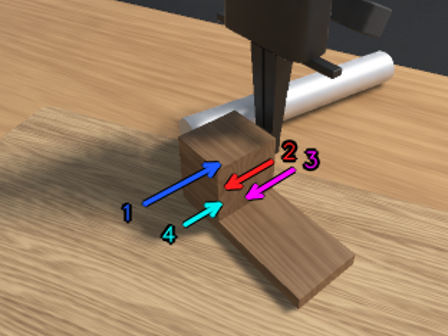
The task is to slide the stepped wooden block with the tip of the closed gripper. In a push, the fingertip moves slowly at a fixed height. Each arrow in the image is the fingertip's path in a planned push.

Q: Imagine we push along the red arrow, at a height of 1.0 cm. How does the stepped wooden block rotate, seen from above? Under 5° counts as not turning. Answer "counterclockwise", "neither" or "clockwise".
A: counterclockwise
